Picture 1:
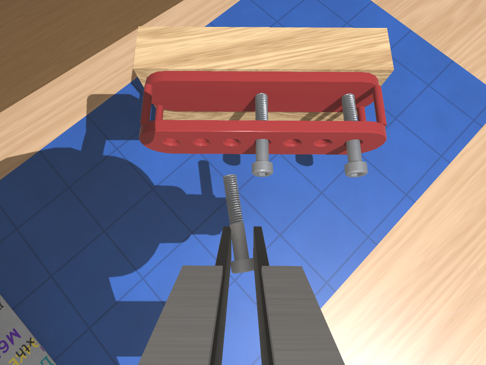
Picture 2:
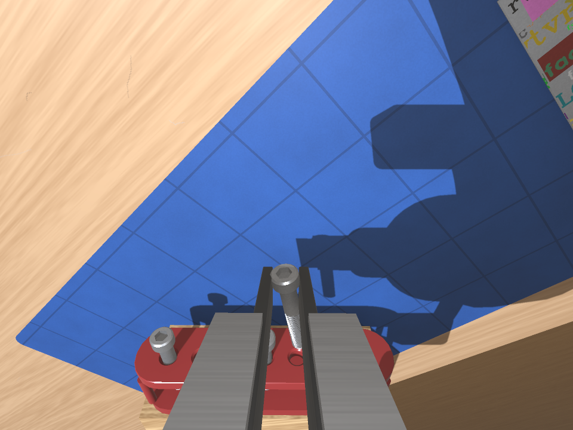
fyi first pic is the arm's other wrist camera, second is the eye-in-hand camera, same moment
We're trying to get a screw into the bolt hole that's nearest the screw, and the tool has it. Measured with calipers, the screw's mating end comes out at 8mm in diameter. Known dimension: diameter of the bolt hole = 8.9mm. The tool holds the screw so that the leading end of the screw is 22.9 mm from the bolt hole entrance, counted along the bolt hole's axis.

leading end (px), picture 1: (229, 176)
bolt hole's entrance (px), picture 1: (231, 142)
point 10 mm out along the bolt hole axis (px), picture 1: (231, 158)
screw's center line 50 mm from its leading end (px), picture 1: (243, 267)
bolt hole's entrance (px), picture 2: (297, 356)
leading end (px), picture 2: (299, 342)
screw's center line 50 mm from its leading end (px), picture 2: (284, 276)
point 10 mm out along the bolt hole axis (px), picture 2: (297, 346)
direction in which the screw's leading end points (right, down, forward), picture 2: [0.15, 0.80, 0.58]
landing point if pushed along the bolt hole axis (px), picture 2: (298, 365)
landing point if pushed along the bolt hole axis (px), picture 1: (230, 138)

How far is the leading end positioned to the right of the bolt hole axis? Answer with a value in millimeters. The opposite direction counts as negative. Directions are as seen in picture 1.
-0.9

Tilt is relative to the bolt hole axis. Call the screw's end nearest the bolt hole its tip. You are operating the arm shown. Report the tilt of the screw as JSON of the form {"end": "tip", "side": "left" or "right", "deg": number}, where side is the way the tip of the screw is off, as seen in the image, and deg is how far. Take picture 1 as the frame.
{"end": "tip", "side": "left", "deg": 9}

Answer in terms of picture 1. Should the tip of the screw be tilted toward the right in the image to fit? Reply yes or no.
yes

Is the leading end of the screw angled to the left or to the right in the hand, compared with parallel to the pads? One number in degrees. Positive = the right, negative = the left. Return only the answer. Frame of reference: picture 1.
-9

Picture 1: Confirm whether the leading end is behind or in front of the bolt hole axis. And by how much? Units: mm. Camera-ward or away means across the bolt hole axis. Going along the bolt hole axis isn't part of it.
in front, 5.3 mm

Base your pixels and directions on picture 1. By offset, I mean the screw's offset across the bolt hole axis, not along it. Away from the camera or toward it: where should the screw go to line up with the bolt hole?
Away from it
